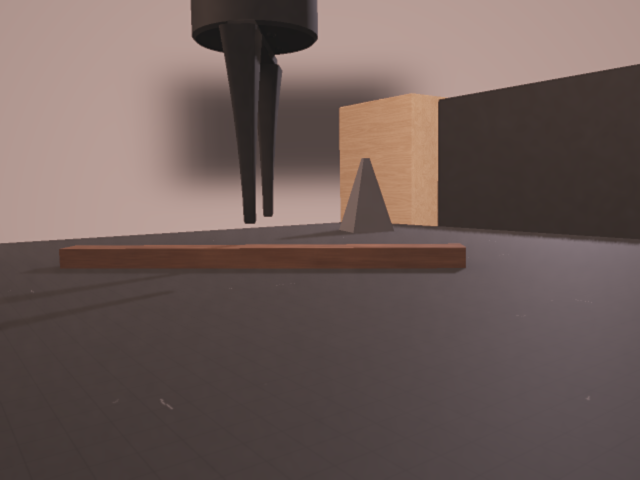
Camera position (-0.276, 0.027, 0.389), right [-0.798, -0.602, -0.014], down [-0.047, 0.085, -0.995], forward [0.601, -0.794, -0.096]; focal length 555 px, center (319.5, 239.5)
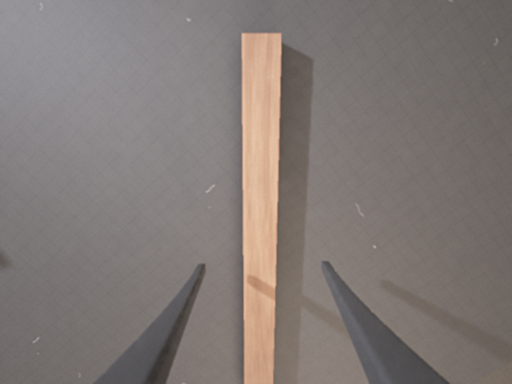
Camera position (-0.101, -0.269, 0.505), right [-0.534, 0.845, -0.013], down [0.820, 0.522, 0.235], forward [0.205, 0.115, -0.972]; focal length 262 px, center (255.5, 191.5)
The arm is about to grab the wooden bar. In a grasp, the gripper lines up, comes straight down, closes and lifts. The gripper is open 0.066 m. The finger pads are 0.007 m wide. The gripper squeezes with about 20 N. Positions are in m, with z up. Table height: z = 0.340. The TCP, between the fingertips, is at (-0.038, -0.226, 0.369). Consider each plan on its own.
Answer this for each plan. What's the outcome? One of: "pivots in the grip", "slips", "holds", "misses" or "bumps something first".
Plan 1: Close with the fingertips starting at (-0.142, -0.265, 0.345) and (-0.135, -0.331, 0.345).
slips
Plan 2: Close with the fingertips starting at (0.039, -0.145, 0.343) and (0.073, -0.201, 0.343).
holds
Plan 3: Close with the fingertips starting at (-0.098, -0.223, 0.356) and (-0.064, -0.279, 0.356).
misses
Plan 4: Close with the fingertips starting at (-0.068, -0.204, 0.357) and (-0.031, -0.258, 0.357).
misses
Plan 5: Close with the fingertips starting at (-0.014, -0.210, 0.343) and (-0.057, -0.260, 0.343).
bumps something first
